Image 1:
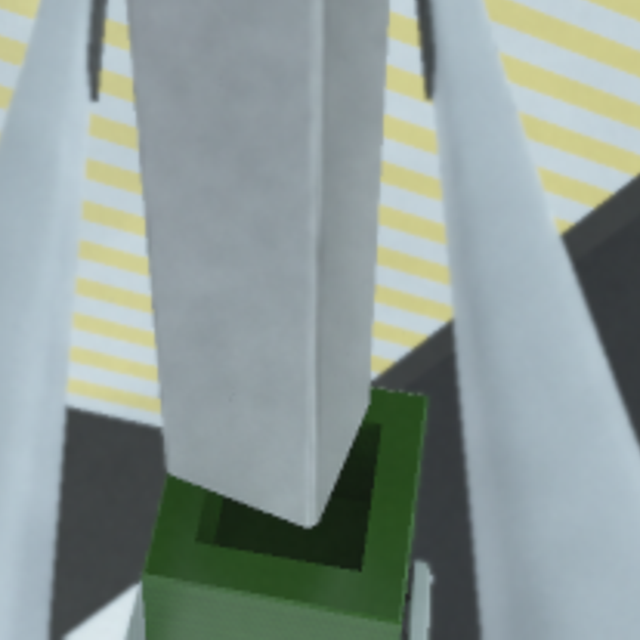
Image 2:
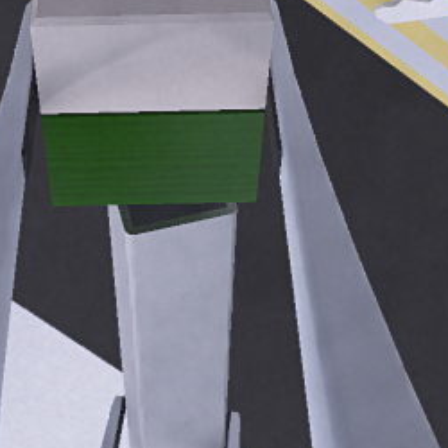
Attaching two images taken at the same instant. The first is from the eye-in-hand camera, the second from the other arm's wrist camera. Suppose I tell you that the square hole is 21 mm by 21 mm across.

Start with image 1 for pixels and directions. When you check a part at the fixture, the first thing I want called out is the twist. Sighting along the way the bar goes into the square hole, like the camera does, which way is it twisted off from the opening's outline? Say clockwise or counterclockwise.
clockwise

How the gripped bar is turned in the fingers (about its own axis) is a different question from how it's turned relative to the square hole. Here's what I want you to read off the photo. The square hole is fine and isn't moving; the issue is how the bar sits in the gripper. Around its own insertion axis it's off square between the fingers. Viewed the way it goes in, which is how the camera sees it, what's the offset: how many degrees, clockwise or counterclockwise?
23 degrees clockwise

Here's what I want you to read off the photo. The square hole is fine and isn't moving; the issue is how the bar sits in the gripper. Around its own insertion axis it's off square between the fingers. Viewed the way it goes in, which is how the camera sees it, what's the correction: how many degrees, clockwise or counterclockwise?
23 degrees counterclockwise

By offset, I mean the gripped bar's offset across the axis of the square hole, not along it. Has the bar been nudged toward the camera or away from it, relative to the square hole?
Toward it

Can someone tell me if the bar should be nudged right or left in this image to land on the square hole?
It should be nudged right.
